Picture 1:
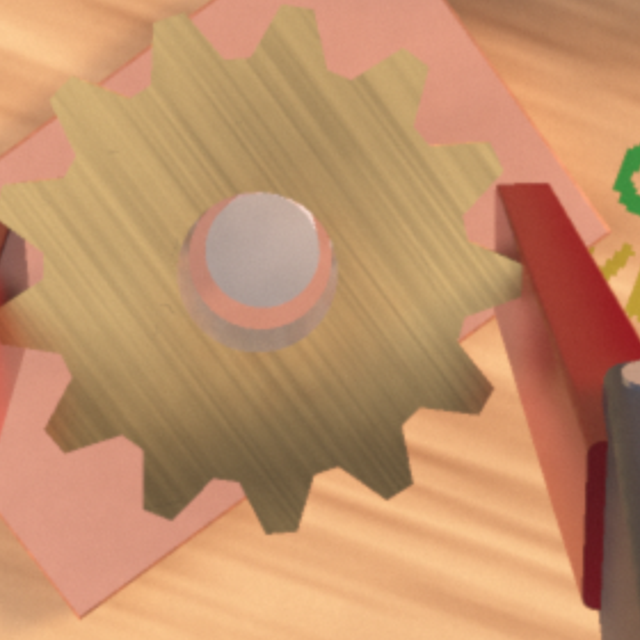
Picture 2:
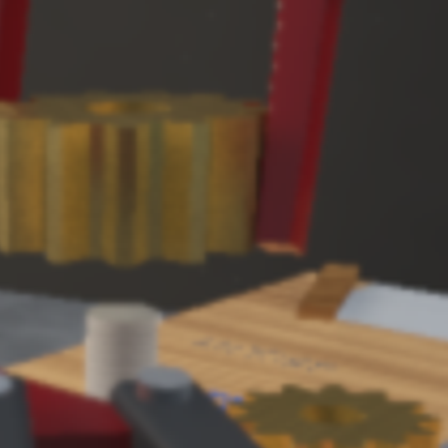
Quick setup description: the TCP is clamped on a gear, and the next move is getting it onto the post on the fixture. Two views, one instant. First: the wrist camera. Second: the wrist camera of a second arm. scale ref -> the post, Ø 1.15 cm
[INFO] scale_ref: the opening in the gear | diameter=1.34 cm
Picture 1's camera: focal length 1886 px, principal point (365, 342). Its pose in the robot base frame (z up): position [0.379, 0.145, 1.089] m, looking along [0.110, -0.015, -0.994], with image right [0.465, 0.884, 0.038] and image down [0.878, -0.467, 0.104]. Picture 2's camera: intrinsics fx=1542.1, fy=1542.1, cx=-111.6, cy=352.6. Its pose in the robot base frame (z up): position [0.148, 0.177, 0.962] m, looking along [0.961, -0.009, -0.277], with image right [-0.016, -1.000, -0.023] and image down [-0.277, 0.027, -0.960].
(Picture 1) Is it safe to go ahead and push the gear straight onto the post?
Yes. It's lined up and straight, so push it straight on.
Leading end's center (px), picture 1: (260, 258)
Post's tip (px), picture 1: (262, 250)
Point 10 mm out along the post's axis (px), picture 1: (260, 256)
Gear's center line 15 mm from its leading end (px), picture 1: (258, 268)
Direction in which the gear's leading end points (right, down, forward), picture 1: [-0.04, -0.11, 0.99]
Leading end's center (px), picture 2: (124, 234)
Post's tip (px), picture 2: (122, 312)
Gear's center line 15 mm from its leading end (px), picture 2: (125, 140)
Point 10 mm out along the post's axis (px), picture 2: (123, 252)
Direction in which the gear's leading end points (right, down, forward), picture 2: [0.03, 0.96, 0.27]
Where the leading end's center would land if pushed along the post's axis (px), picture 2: (122, 312)
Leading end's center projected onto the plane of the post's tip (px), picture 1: (262, 250)
